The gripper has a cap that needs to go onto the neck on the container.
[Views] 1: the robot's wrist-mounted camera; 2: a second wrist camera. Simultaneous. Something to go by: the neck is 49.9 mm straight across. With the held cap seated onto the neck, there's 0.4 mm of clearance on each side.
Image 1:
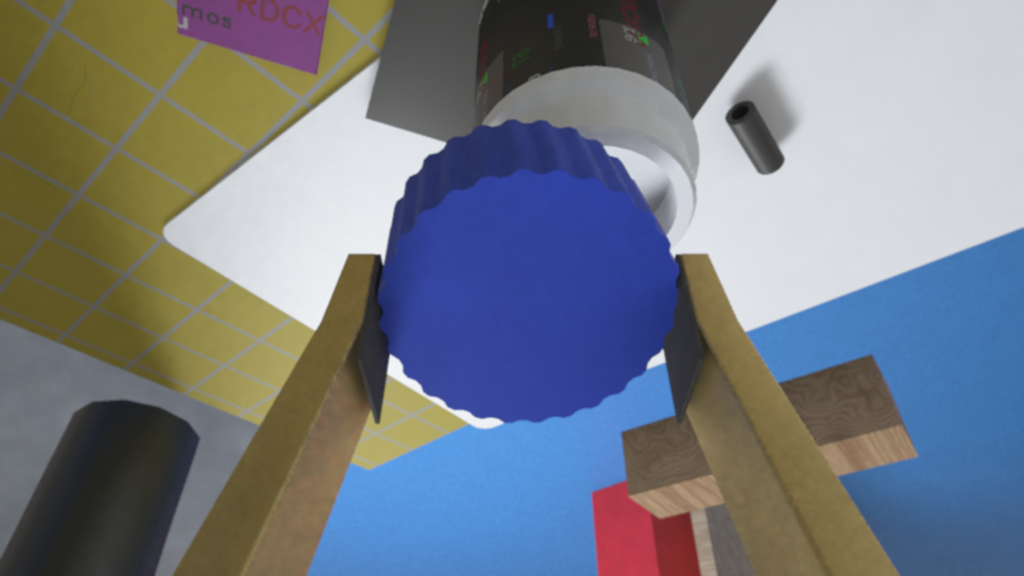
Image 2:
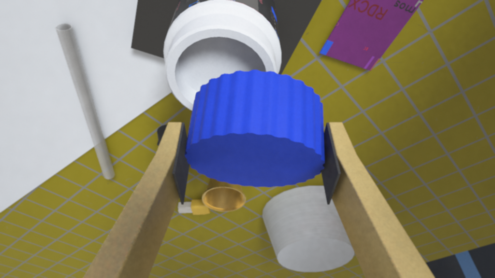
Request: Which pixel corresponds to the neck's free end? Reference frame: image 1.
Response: x=588, y=216

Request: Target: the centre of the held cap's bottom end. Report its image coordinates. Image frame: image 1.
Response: x=519, y=244

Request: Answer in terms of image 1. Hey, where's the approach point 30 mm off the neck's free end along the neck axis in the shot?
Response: x=598, y=318

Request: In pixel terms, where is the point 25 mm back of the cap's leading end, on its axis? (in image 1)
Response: x=530, y=310

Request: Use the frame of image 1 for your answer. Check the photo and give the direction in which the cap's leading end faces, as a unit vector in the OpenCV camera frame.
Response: [-0.07, -0.53, 0.85]

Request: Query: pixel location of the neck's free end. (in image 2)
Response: x=221, y=79

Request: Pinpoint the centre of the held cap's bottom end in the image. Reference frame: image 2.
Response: x=257, y=110

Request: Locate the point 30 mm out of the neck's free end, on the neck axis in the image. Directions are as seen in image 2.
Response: x=216, y=124

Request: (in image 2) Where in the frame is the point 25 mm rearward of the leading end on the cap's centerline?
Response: x=253, y=164

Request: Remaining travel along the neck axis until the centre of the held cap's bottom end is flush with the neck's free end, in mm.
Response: 14.7 mm

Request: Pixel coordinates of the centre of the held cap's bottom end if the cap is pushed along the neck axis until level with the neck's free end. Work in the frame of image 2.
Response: x=257, y=89

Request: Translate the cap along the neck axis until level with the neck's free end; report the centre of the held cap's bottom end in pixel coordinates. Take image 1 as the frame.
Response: x=518, y=197

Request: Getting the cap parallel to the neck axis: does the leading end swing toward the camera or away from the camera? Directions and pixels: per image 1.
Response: Toward

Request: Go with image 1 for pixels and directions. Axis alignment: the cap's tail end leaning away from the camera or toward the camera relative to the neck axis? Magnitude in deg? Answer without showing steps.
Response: Toward, 17.6°

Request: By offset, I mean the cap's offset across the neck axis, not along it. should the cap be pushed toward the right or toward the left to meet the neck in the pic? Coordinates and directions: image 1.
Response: toward the right

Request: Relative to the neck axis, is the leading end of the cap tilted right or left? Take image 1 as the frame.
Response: Left

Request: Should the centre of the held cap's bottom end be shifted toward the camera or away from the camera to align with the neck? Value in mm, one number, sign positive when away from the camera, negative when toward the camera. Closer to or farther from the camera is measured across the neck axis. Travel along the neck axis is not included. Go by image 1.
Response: 7.3

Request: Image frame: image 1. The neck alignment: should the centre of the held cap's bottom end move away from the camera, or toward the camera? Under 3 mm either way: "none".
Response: Away

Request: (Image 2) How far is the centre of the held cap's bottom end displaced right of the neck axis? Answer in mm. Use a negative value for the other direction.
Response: 16.4
